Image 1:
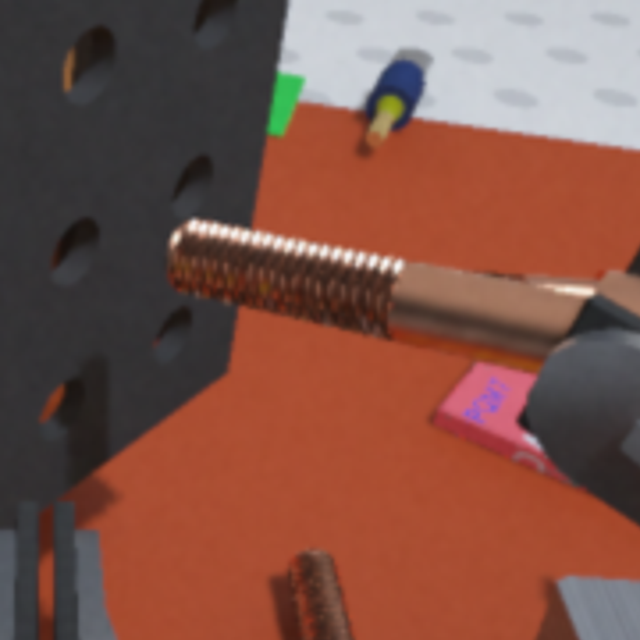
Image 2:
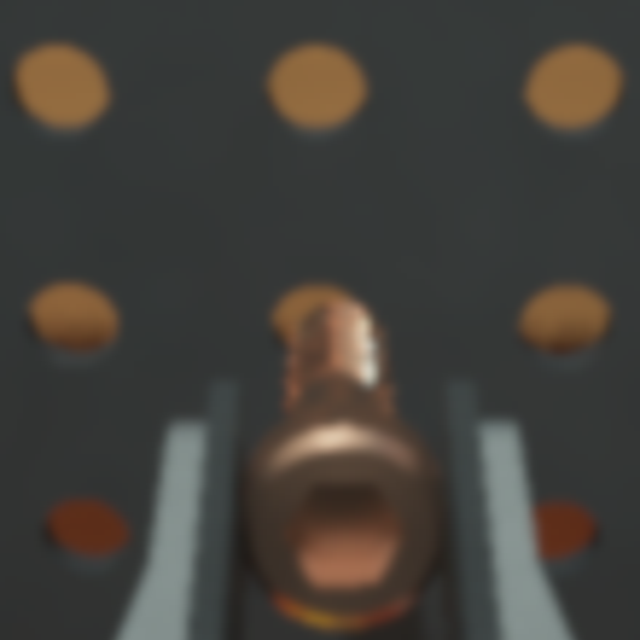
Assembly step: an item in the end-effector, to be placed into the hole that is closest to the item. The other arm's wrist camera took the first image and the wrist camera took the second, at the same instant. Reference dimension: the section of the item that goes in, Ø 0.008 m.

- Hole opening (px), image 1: (75, 252)
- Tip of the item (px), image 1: (185, 255)
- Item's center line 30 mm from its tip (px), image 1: (457, 313)
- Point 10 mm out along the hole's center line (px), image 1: (145, 287)
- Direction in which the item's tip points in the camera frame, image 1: [-0.76, -0.19, 0.62]
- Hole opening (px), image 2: (318, 329)
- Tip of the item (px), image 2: (337, 346)
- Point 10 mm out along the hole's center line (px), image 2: (315, 378)
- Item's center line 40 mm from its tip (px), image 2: (342, 487)
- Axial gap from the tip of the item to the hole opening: 13.3 mm
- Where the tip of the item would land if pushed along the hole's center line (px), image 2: (339, 282)
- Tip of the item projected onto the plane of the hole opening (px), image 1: (89, 210)
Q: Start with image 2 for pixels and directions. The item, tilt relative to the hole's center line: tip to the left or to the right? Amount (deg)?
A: Left, 1 degree
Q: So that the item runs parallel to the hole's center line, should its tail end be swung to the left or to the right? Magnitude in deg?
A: Left, 1 degree
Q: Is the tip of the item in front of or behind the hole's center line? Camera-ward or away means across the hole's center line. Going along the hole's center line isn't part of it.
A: In front
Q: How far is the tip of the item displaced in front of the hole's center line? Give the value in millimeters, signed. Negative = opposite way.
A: 4.8
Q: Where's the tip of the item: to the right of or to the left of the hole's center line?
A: Right
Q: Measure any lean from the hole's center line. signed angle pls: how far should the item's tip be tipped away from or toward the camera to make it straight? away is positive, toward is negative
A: -13°
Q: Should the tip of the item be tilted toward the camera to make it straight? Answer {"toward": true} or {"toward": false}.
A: {"toward": true}
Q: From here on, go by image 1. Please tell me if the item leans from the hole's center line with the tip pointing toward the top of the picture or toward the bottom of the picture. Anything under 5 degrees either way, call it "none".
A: Down
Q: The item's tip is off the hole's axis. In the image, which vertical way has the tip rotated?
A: Down
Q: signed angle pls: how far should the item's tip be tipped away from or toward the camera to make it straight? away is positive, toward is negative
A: -7°
